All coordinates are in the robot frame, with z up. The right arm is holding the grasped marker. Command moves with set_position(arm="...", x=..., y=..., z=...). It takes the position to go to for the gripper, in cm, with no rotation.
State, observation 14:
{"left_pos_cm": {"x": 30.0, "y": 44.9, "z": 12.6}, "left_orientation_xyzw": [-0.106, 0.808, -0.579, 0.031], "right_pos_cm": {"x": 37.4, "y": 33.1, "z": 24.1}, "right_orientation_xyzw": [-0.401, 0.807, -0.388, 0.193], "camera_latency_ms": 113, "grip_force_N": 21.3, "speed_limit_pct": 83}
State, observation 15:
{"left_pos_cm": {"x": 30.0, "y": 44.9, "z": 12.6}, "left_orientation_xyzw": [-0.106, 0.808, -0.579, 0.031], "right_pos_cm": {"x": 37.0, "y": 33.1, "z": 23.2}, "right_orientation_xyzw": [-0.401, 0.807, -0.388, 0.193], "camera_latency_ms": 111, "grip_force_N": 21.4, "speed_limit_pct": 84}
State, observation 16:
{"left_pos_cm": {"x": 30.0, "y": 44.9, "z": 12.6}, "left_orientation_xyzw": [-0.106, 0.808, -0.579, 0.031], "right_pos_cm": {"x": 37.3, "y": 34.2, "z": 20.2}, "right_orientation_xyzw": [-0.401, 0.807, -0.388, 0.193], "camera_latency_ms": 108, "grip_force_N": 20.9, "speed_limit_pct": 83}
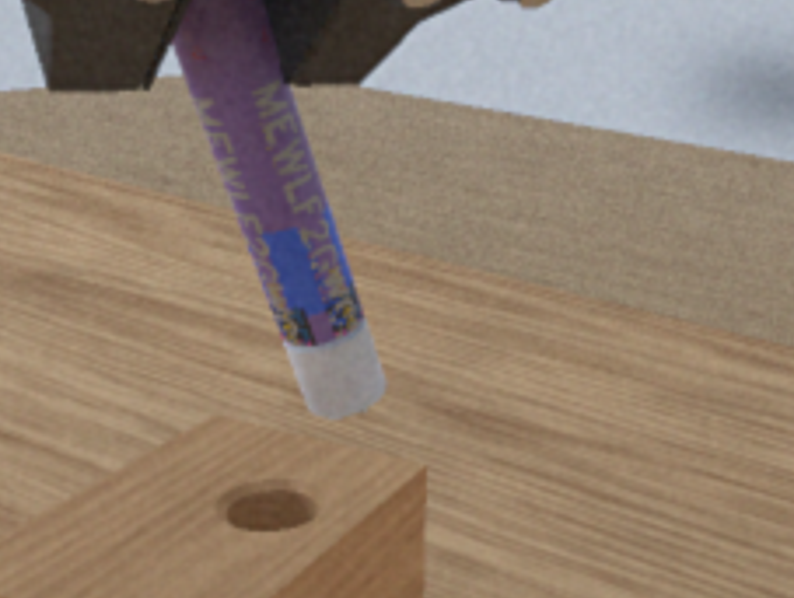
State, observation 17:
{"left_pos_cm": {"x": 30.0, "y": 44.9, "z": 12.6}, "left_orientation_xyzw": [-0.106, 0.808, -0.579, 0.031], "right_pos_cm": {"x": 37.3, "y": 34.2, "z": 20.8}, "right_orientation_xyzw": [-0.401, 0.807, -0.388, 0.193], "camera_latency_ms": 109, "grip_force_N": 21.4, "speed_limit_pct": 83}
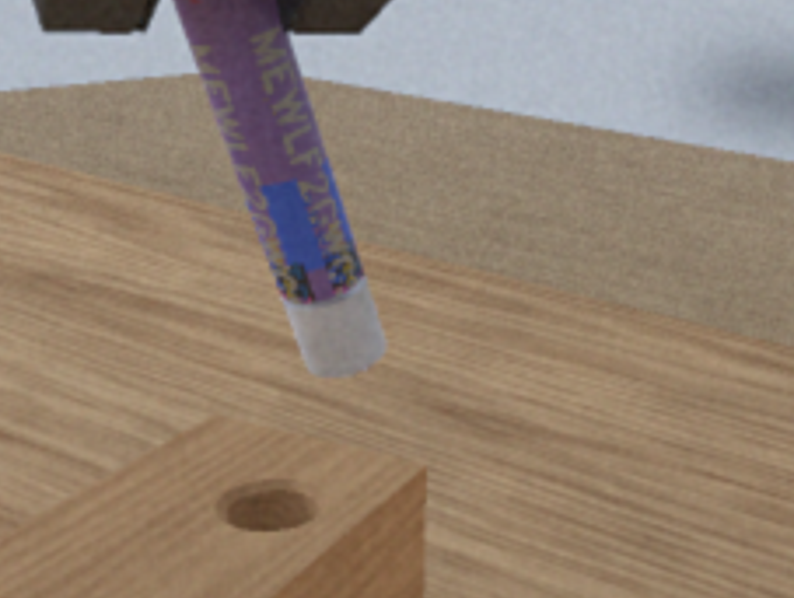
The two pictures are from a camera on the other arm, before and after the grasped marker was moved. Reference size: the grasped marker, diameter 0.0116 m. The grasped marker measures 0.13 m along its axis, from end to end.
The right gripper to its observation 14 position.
set_position(arm="right", x=37.4, y=33.1, z=24.1)

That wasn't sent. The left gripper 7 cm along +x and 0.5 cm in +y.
set_position(arm="left", x=37.0, y=45.4, z=12.6)

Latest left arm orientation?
[-0.106, 0.808, -0.579, 0.031]
